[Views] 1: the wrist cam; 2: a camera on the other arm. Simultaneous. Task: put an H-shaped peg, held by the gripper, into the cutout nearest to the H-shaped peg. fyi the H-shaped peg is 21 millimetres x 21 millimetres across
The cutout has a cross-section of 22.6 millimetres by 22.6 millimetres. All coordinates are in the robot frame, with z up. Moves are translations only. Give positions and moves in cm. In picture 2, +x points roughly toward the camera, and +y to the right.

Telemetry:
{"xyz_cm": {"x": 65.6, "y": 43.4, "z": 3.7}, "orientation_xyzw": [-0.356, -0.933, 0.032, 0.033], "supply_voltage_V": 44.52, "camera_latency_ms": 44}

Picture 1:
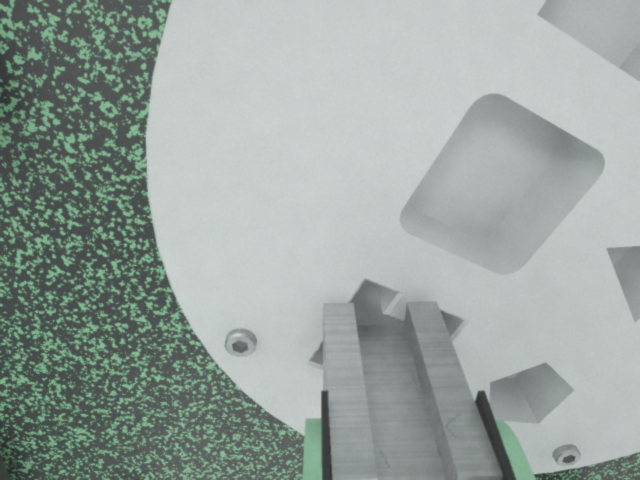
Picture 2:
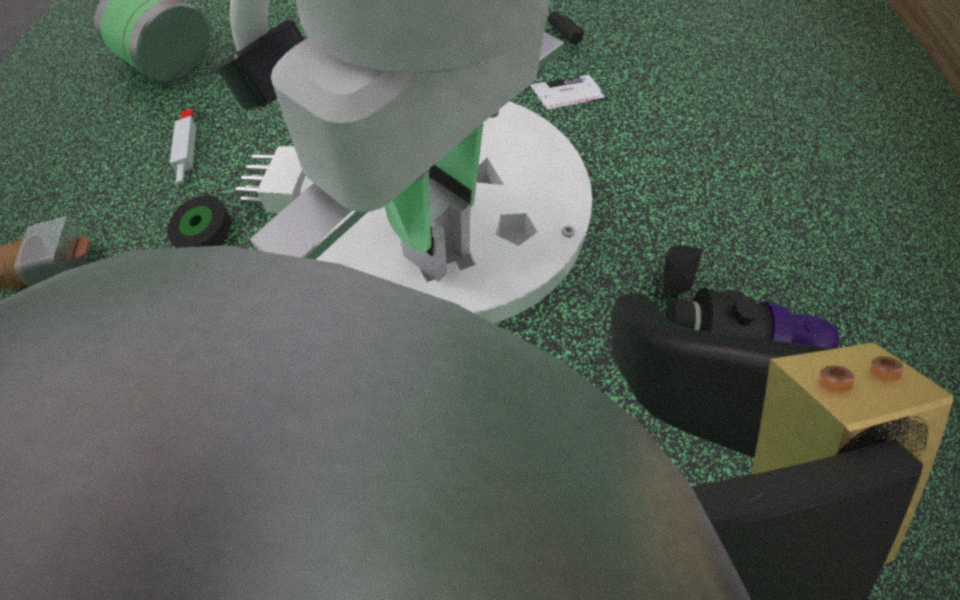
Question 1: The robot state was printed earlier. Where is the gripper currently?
{"x": 65.6, "y": 43.4, "z": 3.7}
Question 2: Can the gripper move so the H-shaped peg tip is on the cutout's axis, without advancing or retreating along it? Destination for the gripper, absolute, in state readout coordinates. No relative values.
{"x": 65.5, "y": 43.6, "z": 3.7}
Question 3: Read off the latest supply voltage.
44.52 V
